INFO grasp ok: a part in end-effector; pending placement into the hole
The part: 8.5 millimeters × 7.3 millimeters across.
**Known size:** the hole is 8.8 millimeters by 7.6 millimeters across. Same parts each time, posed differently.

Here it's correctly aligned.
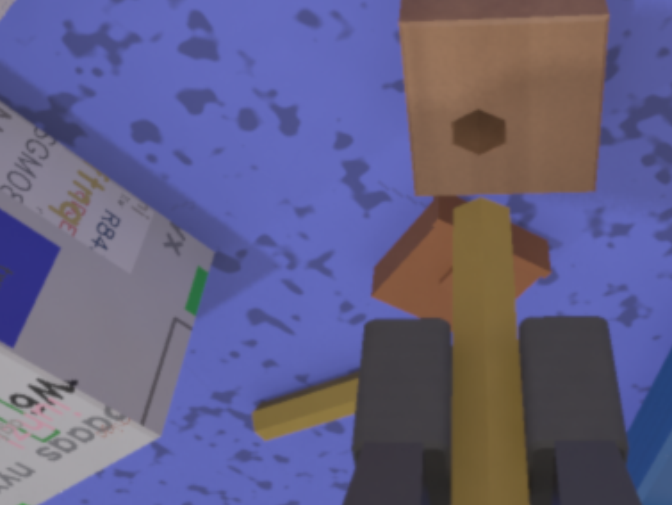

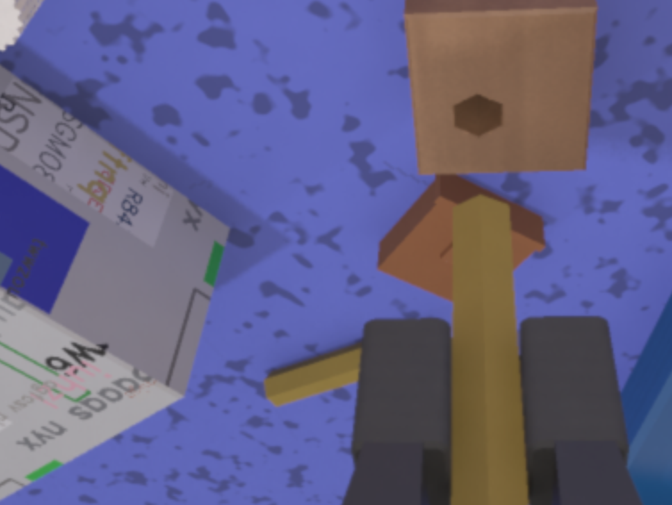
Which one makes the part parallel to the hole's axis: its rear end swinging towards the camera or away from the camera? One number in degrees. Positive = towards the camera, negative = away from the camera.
0
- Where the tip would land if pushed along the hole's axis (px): (477, 88)

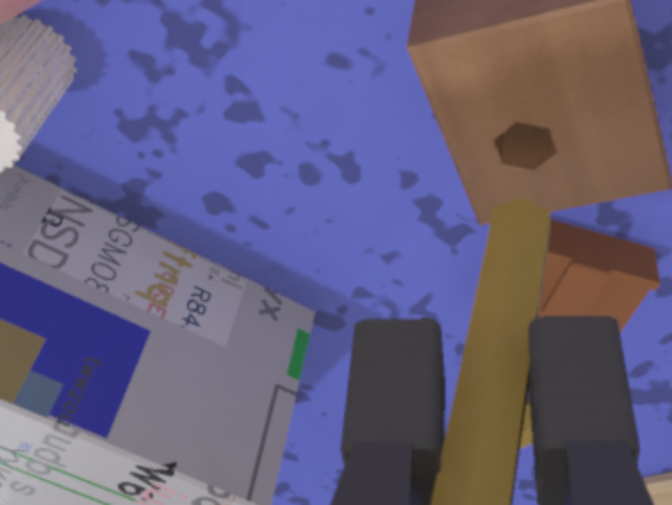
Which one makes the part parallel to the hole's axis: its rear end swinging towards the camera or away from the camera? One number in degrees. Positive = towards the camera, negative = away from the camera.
1
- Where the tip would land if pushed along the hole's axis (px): (521, 174)

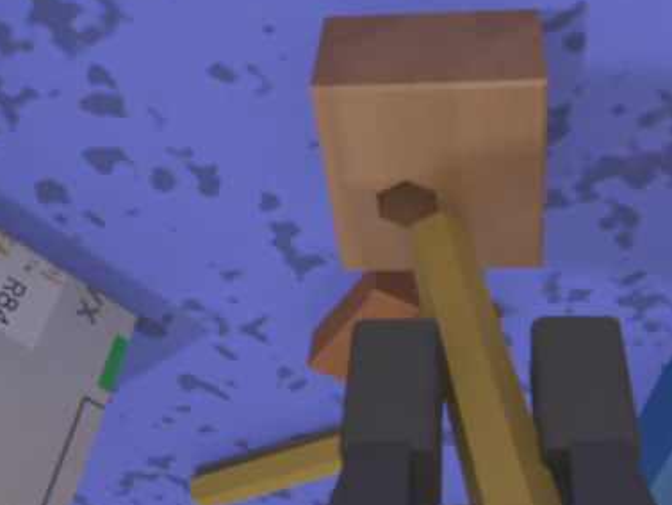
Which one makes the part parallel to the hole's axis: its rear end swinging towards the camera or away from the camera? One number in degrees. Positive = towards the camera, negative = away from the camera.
-7
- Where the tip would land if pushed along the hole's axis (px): (437, 230)

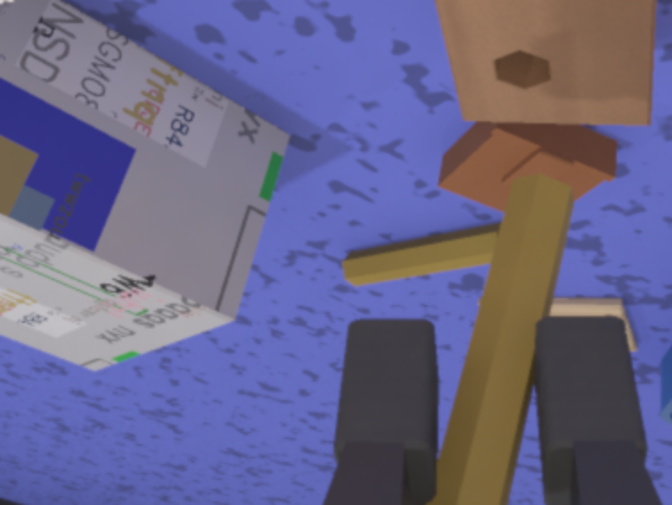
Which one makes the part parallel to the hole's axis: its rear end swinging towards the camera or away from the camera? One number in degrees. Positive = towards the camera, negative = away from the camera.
1
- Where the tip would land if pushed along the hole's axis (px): (555, 68)
